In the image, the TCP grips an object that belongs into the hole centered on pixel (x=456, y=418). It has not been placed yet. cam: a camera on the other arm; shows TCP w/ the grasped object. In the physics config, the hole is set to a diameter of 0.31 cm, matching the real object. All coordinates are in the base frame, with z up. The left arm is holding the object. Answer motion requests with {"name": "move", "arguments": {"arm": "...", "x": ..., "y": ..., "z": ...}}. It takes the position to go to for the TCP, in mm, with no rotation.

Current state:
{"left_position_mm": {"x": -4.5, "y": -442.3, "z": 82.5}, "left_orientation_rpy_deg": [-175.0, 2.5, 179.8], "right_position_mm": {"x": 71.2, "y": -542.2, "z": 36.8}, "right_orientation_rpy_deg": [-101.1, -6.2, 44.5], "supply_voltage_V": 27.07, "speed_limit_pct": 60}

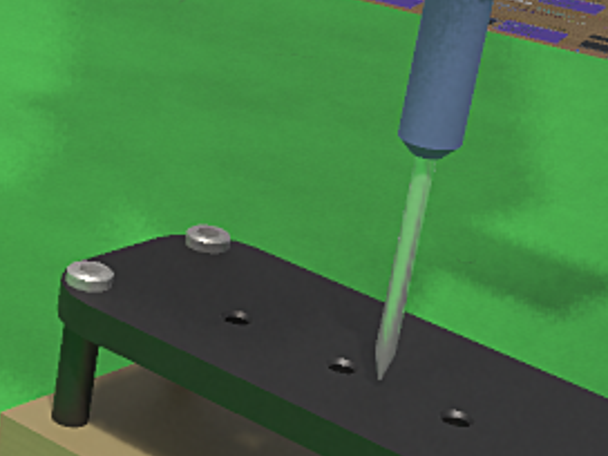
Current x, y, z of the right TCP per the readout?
{"x": 71.2, "y": -542.2, "z": 36.8}

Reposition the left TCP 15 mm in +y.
{"name": "move", "arguments": {"arm": "left", "x": -4.5, "y": -427.3, "z": 82.5}}

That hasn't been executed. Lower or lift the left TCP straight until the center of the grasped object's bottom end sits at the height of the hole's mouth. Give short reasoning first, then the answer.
Now at {"x": -4.5, "y": -442.3, "z": 82.5}
Move by {"x": 0.0, "y": 0.0, "z": -1.3}
x: -4.5 + 0.0 = -4.5
y: -442.3 + 0.0 = -442.3
z: 82.5 - 1.3 = 81.2
Final answer: {"name": "move", "arguments": {"arm": "left", "x": -4.5, "y": -442.3, "z": 81.2}}
